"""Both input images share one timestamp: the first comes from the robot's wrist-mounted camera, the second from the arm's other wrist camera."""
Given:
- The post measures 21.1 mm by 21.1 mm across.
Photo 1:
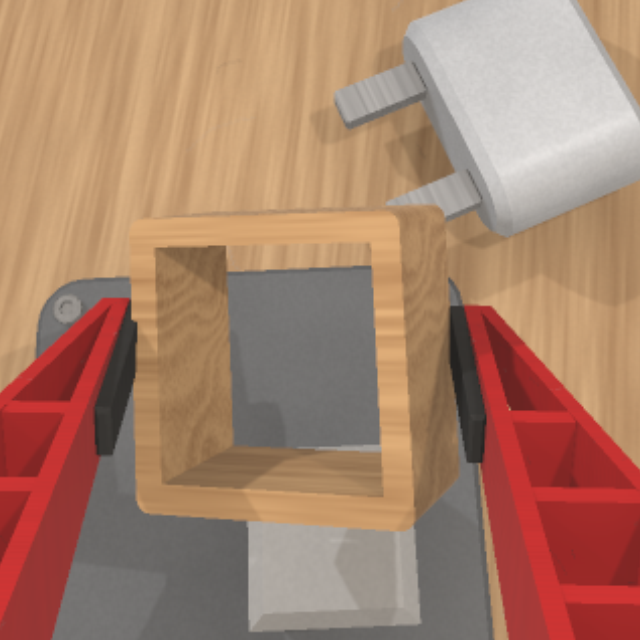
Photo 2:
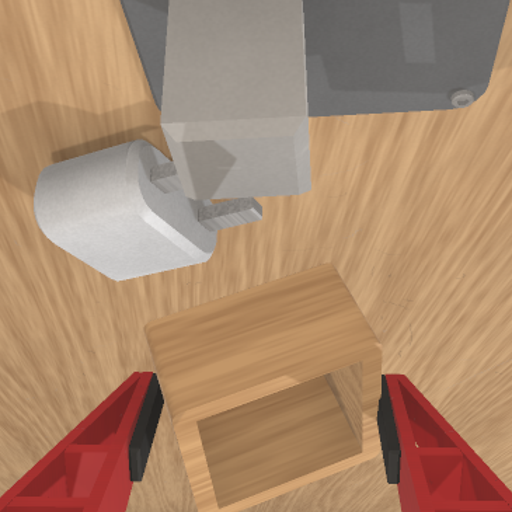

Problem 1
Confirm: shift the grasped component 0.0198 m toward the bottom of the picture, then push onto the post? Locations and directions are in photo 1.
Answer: No. Swing the grasped component's tail end 20° to the right and 18° toward the top of the picture, pivoting on its leading end. Roll it 3° anticlockwise, as seen from its tail end. Then make that move, and push it straight on.

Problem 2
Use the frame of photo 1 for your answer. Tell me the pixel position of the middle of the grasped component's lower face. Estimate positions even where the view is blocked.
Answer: [324, 340]

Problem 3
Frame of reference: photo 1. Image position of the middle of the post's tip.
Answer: [330, 534]

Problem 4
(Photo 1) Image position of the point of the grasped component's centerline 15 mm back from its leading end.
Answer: [271, 363]

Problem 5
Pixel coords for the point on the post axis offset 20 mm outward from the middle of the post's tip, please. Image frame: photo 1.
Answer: [326, 528]

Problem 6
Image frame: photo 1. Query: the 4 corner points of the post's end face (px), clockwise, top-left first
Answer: [261, 464], [394, 458], [404, 607], [263, 613]

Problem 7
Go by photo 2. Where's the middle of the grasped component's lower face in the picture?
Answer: [250, 352]

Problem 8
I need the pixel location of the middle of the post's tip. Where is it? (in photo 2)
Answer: [241, 170]

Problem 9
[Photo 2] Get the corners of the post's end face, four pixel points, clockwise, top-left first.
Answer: [175, 142], [293, 135], [299, 194], [195, 200]

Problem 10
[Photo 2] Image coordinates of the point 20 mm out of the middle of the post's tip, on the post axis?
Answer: [240, 290]

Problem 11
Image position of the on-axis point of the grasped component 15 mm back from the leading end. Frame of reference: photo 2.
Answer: [282, 427]

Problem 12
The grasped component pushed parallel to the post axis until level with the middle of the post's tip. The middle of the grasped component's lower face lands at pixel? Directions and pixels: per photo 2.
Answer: [250, 229]

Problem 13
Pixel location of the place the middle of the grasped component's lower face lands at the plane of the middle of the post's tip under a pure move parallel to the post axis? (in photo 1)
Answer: [329, 371]
